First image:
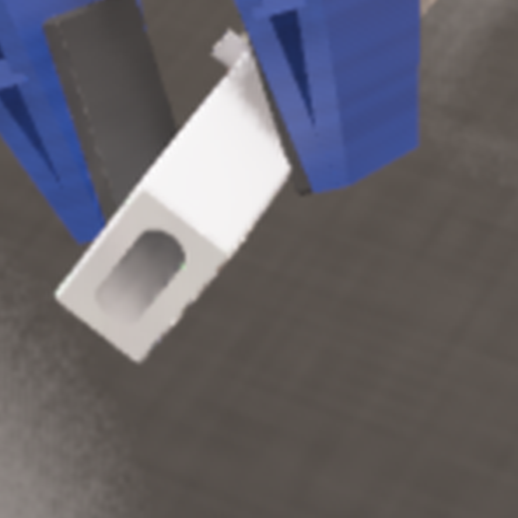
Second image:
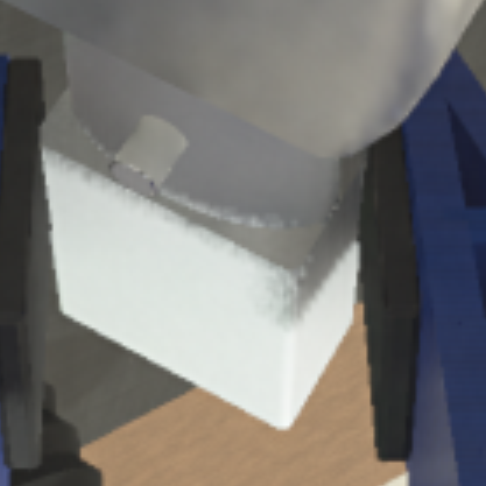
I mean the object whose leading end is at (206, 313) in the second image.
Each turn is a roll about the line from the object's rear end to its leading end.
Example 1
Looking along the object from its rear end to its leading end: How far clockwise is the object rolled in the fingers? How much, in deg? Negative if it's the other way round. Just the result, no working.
31
